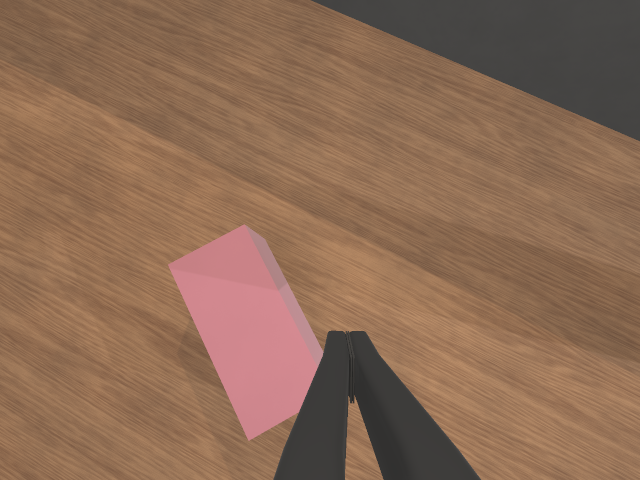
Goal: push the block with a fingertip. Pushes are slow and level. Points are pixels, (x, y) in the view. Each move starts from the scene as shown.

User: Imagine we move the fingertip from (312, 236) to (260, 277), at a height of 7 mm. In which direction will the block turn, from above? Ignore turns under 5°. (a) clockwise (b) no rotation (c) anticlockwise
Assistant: c

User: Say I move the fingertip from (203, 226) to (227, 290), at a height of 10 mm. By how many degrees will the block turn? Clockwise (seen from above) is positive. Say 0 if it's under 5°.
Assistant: -13

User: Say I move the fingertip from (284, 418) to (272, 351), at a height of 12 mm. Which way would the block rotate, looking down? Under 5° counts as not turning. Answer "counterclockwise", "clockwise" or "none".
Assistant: none
